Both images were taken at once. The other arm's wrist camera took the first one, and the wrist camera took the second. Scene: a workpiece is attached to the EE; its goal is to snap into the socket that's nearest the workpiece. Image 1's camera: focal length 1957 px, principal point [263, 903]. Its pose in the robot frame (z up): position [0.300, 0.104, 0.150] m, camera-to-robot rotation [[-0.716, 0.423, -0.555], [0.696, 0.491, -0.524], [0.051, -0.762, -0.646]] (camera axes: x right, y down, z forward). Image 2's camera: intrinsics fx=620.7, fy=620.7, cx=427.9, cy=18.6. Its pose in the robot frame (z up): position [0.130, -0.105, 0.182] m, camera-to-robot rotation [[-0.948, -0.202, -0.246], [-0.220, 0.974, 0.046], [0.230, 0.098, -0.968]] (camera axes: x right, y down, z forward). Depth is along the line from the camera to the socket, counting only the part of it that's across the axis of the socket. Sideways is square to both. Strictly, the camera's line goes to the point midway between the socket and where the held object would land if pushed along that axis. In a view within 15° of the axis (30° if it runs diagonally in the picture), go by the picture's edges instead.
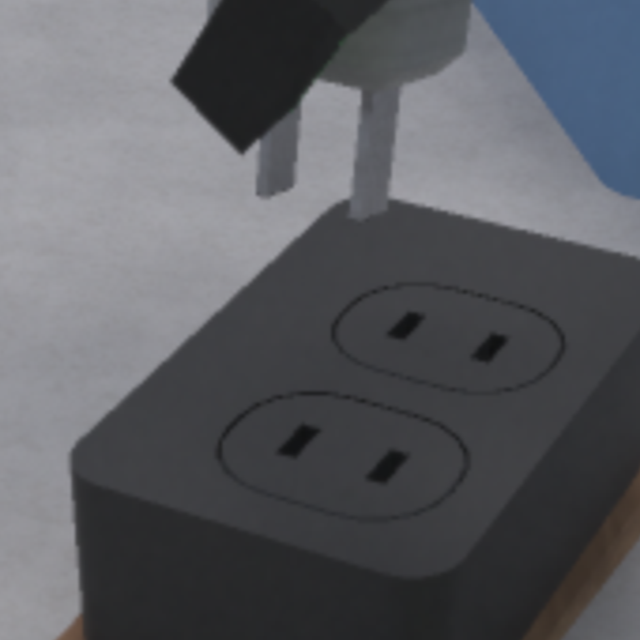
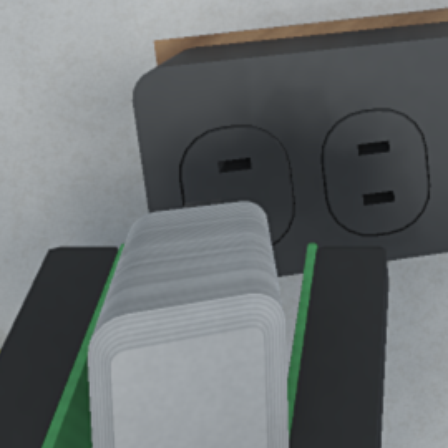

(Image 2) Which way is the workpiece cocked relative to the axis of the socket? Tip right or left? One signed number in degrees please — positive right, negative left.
-9.3
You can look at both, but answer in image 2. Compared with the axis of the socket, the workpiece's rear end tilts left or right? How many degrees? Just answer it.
9.3° right
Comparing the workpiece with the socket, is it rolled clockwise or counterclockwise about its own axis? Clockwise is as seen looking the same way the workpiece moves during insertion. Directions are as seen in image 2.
clockwise
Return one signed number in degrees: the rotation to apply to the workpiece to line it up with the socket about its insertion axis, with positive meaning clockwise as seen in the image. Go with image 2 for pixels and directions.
-4.9
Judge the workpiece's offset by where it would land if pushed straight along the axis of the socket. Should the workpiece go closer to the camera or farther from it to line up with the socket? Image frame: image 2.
Farther
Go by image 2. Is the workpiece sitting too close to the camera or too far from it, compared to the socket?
Too close
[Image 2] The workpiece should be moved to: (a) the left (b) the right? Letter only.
b
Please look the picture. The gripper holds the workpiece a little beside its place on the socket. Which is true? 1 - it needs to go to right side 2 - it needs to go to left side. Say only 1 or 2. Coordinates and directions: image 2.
1
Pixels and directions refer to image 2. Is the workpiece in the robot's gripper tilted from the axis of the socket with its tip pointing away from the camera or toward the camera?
away
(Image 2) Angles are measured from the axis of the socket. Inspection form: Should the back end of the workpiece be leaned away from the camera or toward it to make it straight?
The back end should be leaned 6.6° away from the camera.
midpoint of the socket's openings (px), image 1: [342, 453]
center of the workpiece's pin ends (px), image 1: [320, 205]
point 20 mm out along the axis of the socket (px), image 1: [347, 311]
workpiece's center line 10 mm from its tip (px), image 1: [329, 116]
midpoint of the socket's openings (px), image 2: [237, 191]
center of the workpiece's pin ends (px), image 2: [204, 237]
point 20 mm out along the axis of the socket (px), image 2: [220, 228]
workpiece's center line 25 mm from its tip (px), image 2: [200, 306]
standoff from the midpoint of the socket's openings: 0.0324 m
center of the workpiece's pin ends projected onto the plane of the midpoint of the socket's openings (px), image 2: [236, 174]
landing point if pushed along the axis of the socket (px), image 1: [315, 445]
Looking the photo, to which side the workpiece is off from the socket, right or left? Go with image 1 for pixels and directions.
Left
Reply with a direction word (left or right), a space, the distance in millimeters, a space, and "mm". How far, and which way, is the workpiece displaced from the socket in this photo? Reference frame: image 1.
left 3.6 mm
